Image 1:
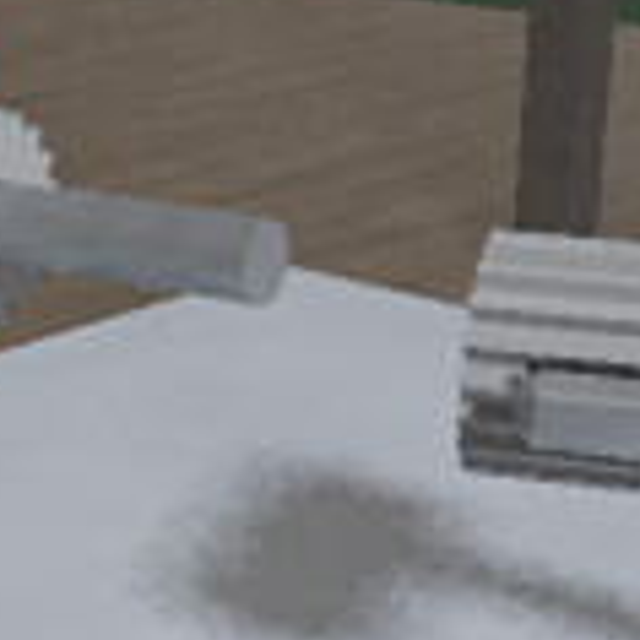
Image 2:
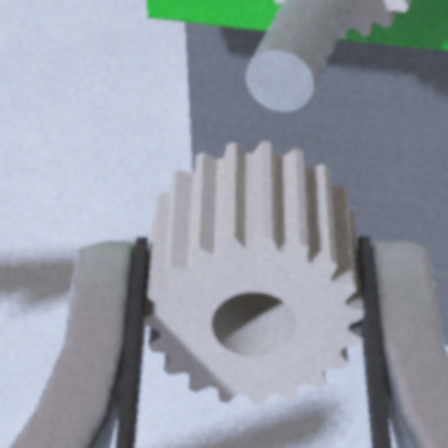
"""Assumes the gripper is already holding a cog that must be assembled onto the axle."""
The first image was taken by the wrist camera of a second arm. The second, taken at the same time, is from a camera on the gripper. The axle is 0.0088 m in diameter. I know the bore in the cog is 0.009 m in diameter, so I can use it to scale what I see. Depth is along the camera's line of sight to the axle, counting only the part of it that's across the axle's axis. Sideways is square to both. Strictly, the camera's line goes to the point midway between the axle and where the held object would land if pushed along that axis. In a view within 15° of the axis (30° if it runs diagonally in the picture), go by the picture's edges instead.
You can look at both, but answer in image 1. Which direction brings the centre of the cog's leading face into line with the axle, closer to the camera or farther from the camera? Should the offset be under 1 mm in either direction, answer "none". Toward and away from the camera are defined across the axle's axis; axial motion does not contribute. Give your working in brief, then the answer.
Image 1: leading end at (480, 352), axle at (267, 263)
Image 2: leading end at (253, 226), axle at (279, 81)
Let g be the gap along the axis, d the offset away from image 1's camera, and s the offset downward in image 1
s ≈ 5.2 mm
In image 1 it looks 22.0 mm out along the axis: 0.87 g + 0.49 d - 0.01 s = 22.0
In image 2 it looks 4.9 mm across the axis (right is positive): 1.0 d + 0.09 s = 4.9
Solving: g = 22.9 mm, d = 4.4 mm
Answer: Closer
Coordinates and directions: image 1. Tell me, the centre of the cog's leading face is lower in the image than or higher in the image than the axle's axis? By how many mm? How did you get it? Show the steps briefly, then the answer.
Leading end at (480, 352), axle at (267, 263)
Gap along the axis ≈ 22.8 mm
Pushed straight on, it lands at (279, 317)
Its miss has a component of 51.3 px down in the image
Scale that way ≈ 9.94 px/mm
Offset = 51.3 / 9.94 = 5.2 mm
Answer: Lower, 5.2 mm
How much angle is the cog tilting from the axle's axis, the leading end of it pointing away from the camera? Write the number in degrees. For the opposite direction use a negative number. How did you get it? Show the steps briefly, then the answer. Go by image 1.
If it were straight, the cog would be seen about 67° from end-on
It's seen about 82° from end-on
Its tail end leans 82 - 67 = 15° farther from the camera, so its leading end points closer to the camera
Answer: -15
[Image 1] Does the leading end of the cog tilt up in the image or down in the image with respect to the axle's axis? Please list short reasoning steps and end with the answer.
Leading end at (480, 352)
10 mm back along its center line: (583, 363)
If it were straight, that would be at (576, 369)
The difference has a component of 6.7 px up in the image
At about 10.59 px/mm, that's 6.7 / 10.59 = 0.6 mm
Its tail end leans asin(0.6 / 10) = 3° that way, so its leading end points down in the image
Answer: Down
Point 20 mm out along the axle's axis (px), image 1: (446, 292)
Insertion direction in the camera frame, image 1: [-0.83, -0.24, 0.51]
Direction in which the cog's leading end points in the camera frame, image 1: [-0.95, -0.15, 0.29]
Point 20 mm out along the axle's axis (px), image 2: (236, 165)
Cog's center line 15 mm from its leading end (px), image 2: (253, 308)
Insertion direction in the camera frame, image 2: [0.27, -0.56, 0.78]
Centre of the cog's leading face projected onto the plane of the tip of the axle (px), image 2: (299, 126)
